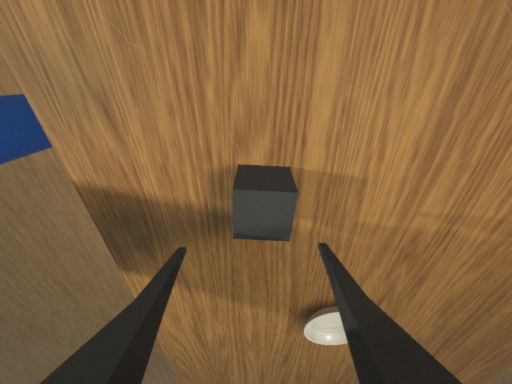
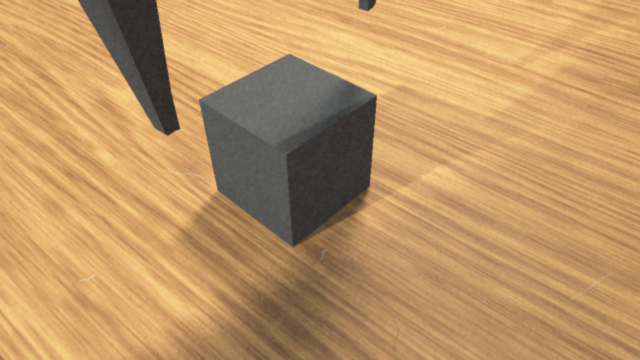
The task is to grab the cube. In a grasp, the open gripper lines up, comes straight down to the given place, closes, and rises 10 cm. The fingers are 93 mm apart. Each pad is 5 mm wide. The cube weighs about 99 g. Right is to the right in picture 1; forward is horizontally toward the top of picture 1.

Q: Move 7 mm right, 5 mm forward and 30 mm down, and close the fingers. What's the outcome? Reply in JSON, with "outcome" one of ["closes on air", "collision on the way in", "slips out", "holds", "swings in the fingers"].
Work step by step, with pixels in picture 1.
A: Open fingertips: (205, 217) and (318, 213)
Their height above the table: 41 mm
Way in: clear.
The fingers overlap it by 7 mm from their tips.
Width at the pads: 47 mm
Once gripped, the pads press on it about 5° from head-on.
Weight: about 99 g
Center of mass: (262, 200), 3 mm horizontally from the middle of where it's gripped
The pads can hold that.
Answer: {"outcome": "holds"}
